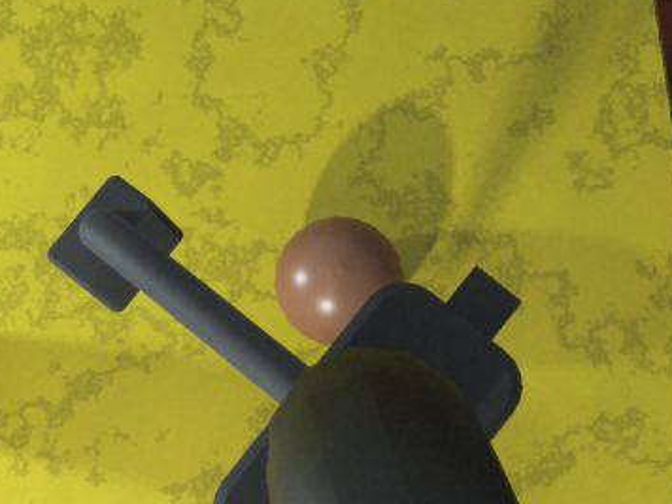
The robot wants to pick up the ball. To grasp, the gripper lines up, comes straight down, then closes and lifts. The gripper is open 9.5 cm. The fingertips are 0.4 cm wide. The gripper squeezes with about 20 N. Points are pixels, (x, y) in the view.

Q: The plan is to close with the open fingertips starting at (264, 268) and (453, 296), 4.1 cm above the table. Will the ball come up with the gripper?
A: Yes.
